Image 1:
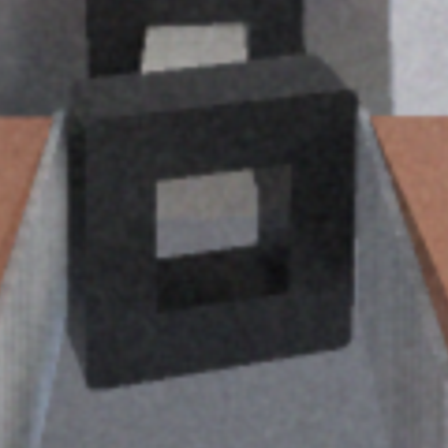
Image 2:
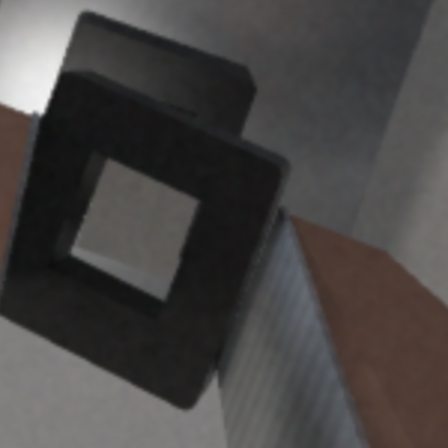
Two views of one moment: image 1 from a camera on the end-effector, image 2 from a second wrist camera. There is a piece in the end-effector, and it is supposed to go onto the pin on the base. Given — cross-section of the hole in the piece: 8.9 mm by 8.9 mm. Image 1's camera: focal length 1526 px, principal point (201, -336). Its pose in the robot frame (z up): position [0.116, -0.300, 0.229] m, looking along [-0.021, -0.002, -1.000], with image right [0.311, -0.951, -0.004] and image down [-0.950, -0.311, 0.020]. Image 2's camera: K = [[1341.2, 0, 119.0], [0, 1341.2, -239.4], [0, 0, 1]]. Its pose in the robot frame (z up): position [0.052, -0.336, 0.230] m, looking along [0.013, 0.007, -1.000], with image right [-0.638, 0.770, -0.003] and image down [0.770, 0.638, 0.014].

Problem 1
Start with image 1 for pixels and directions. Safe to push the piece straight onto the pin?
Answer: No. Tilt the piece's rear end 17 degrees left and 7 degrees closer to the camera, pivoting on its leading end. Move the piece 1 mm closer to the camera. Then guide it straight on.

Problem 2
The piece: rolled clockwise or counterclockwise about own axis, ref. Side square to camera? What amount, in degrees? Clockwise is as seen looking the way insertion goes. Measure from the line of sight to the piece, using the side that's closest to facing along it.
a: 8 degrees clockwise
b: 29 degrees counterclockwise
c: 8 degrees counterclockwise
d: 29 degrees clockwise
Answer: d

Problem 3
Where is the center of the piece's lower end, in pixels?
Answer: (195, 191)

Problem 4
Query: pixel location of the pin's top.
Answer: (195, 161)

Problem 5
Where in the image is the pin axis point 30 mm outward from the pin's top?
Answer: (190, 365)

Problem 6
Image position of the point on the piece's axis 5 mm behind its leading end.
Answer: (217, 227)

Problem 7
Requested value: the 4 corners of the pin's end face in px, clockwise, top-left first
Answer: (136, 106), (250, 102), (254, 216), (140, 220)

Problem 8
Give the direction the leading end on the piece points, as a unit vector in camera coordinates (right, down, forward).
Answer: [-0.29, -0.14, 0.95]

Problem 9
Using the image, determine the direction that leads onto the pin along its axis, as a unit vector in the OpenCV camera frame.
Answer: [0.00, -0.02, 1.00]

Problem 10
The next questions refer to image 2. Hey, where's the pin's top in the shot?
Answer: (139, 216)

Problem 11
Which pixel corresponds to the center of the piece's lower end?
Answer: (142, 224)

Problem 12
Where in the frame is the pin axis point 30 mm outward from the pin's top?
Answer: (145, 399)

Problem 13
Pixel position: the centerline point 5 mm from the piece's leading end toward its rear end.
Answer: (128, 232)

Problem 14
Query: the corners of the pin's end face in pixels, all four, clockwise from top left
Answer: (108, 152), (203, 186), (170, 280), (75, 246)

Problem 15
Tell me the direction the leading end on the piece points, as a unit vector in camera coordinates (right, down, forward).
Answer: [0.23, 0.21, 0.95]

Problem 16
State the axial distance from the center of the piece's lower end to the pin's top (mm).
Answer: 4

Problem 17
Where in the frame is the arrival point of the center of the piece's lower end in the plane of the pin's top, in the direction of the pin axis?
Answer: (142, 207)

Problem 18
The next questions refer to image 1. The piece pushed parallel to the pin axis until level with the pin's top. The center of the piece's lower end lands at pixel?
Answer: (196, 172)

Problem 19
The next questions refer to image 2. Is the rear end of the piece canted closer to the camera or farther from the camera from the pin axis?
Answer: Closer

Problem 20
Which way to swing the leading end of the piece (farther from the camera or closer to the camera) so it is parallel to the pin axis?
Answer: Closer
